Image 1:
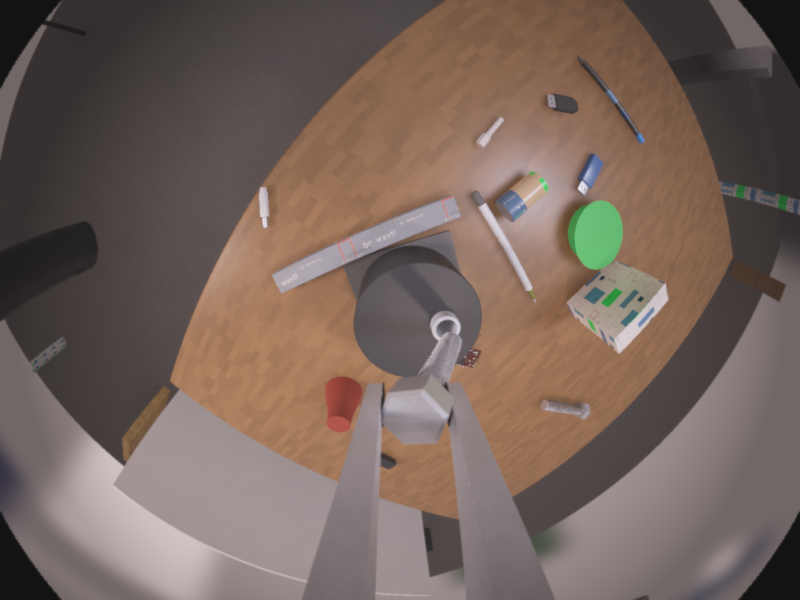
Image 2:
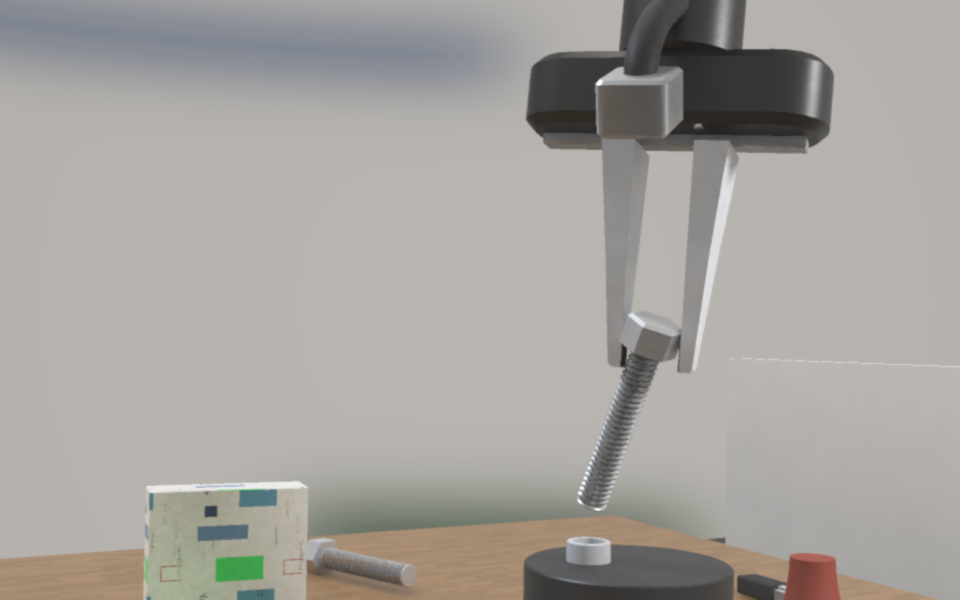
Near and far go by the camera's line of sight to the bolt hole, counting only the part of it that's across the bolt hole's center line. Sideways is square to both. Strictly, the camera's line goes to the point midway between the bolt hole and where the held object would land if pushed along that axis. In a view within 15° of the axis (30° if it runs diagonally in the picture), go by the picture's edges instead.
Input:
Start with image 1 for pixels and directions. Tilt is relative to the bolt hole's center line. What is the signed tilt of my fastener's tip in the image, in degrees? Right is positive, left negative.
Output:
14°
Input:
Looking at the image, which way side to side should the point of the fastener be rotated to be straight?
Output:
Left
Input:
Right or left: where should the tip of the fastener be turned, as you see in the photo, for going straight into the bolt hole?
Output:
left
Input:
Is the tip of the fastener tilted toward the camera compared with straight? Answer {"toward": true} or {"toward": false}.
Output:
{"toward": false}
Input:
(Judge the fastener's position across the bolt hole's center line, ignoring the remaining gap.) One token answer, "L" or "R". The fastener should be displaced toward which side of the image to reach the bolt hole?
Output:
R
